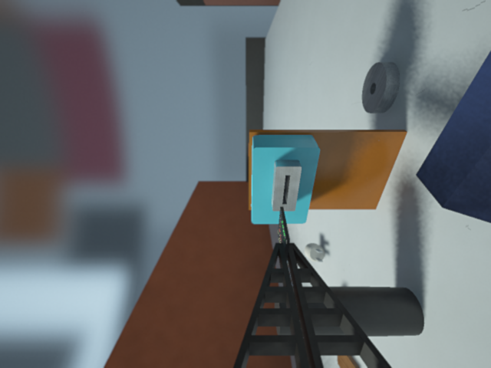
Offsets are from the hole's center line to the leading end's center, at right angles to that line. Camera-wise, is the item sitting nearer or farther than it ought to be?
farther
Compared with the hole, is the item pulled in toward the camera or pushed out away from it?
Pushed out
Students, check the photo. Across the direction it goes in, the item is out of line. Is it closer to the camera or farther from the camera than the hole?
Farther
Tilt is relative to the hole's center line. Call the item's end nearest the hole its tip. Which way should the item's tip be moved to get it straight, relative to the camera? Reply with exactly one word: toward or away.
toward
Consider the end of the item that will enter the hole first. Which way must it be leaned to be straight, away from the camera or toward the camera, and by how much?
Toward the camera, 4.2°
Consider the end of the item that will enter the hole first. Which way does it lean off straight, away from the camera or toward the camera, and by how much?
Away from the camera, 4.2°
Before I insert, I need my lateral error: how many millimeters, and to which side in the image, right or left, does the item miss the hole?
7.8 mm, left
